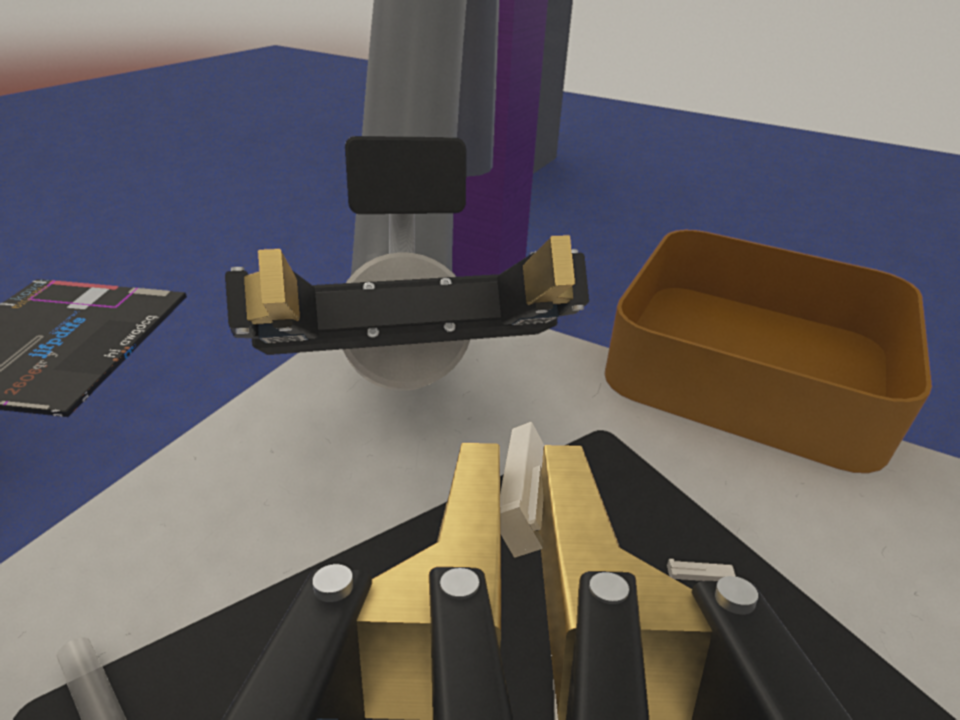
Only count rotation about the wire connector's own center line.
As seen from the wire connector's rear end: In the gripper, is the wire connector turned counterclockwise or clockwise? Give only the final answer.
counterclockwise
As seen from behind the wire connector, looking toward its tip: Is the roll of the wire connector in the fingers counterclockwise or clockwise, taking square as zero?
counterclockwise
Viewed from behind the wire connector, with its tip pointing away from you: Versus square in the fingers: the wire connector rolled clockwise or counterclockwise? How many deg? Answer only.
counterclockwise, 29 deg
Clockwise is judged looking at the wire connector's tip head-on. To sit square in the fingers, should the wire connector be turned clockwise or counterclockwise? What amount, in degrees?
counterclockwise, 29 deg
